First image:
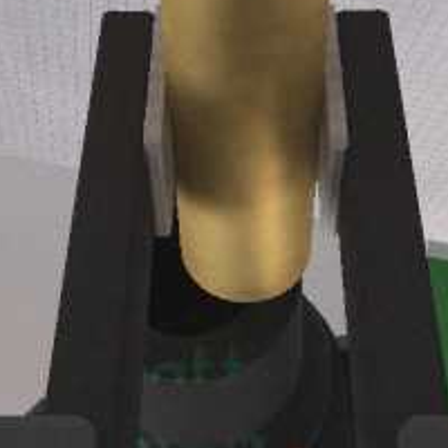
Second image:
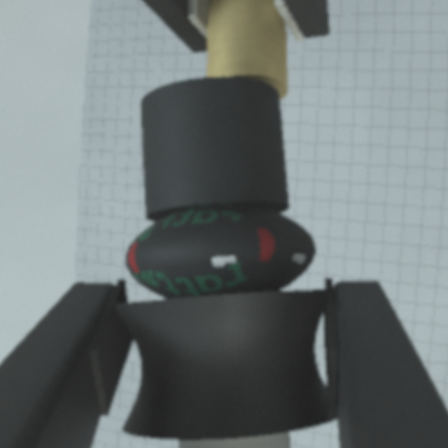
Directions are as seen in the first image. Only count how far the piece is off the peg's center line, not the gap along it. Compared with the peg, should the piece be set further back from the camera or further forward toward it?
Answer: Further back
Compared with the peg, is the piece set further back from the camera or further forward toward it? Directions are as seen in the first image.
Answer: Further forward
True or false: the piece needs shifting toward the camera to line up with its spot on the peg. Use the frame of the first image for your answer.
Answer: False
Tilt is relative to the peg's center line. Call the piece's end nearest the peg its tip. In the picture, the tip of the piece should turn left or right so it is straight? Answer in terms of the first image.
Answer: right
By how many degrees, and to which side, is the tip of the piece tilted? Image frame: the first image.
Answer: 3° to the left
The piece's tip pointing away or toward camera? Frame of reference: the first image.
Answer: toward
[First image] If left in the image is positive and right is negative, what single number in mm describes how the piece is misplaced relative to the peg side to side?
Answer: +5.6 mm
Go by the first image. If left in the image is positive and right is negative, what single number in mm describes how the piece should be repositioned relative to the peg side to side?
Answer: -5.6 mm
